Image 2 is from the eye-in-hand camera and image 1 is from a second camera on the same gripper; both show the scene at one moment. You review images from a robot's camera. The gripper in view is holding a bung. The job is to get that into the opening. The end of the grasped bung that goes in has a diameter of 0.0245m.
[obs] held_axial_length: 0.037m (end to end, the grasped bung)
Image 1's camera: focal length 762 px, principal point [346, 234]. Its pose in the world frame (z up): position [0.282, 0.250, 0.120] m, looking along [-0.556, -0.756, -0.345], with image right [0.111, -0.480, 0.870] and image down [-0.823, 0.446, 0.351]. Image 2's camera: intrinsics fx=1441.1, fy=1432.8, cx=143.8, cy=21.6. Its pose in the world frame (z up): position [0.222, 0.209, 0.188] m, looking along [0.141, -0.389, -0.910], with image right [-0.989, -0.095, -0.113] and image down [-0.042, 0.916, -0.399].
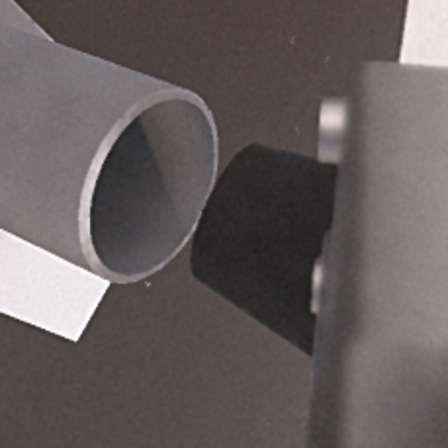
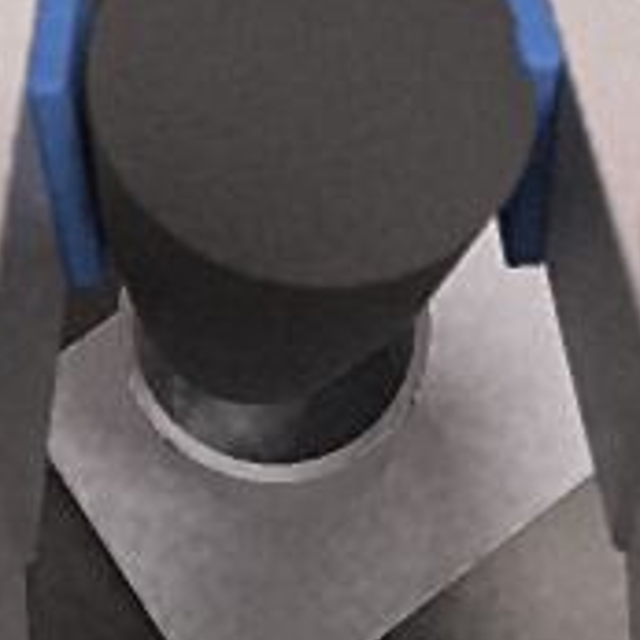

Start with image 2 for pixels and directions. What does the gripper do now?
Swing the bung's tail end 8.0 degrees to the left and 6.1 degrees toward the bottom of the picture, pivoting on its tip. Move the bung 1 mm to the right. Then slide it straight in.
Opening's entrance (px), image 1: [157, 189]
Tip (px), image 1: [230, 212]
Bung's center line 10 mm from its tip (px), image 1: [300, 244]
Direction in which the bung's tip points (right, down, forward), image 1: [-0.90, -0.40, 0.18]
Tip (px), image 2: [252, 288]
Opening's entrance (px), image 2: [272, 318]
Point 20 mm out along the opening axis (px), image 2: [263, 263]
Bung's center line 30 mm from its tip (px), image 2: [297, 127]
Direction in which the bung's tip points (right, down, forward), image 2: [-0.03, 0.50, 0.87]
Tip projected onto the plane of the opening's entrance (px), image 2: [258, 319]
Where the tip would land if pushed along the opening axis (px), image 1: [157, 181]
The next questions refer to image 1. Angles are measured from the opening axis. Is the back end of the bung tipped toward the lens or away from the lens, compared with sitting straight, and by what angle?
Away from the lens, 10.0°
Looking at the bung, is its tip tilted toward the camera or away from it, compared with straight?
toward
